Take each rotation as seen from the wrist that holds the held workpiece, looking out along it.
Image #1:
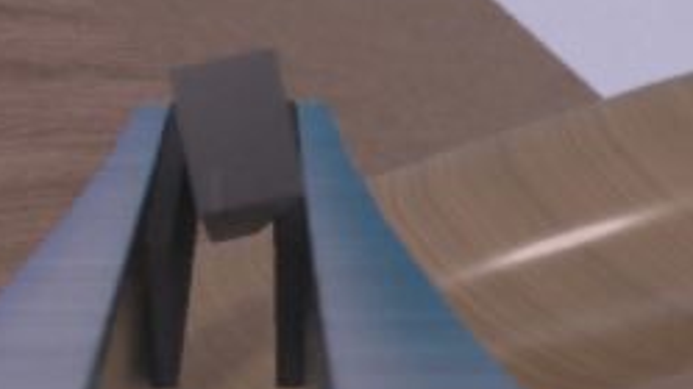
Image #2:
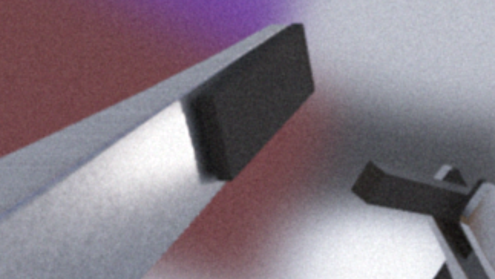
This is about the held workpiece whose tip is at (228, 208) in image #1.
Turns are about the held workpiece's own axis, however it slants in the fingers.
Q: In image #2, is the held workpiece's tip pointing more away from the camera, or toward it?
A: toward

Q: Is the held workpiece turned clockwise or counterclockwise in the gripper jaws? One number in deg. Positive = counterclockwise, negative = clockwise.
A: 12
